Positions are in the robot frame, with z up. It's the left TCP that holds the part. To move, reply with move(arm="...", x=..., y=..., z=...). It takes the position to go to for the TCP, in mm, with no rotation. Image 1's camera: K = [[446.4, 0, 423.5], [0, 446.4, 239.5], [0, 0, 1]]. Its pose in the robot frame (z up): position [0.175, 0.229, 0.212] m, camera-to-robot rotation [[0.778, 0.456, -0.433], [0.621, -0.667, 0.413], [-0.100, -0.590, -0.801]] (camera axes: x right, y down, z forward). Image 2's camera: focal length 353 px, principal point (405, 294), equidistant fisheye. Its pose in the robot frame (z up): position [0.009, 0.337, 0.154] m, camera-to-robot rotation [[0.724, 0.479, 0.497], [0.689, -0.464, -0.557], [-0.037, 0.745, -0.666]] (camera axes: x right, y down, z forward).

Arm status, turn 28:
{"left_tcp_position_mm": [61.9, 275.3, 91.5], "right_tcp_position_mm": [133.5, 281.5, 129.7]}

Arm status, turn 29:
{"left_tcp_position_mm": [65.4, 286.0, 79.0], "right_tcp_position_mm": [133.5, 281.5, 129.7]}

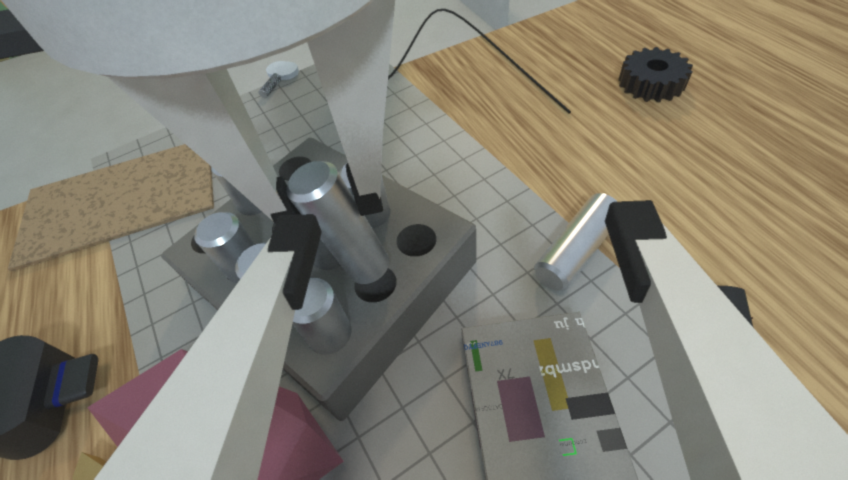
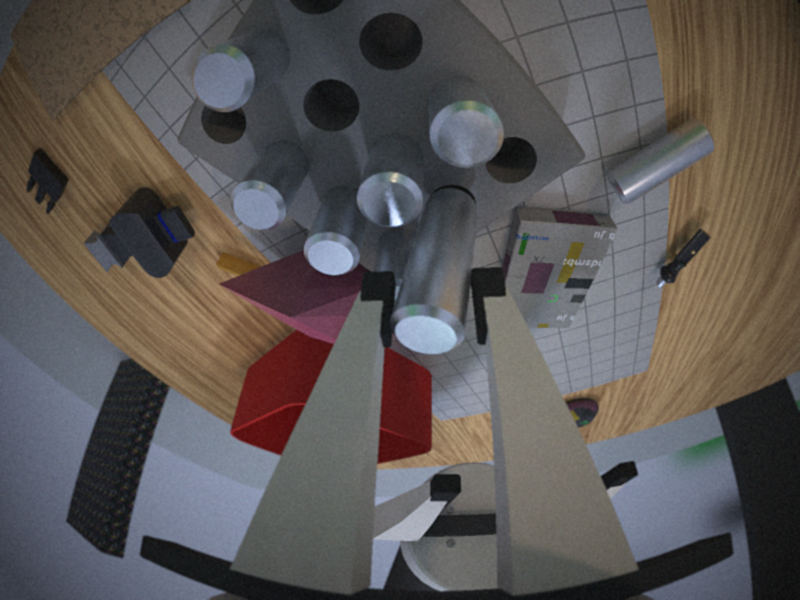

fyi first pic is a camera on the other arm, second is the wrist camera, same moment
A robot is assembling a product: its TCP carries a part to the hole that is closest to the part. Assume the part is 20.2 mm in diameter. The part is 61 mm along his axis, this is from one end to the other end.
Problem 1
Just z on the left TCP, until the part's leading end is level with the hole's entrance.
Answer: move(arm="left", x=65.4, y=286.0, z=71.0)
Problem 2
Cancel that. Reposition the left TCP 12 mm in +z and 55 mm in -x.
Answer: move(arm="left", x=10.4, y=286.0, z=91.0)
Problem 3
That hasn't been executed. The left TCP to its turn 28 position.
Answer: move(arm="left", x=61.9, y=275.3, z=91.5)
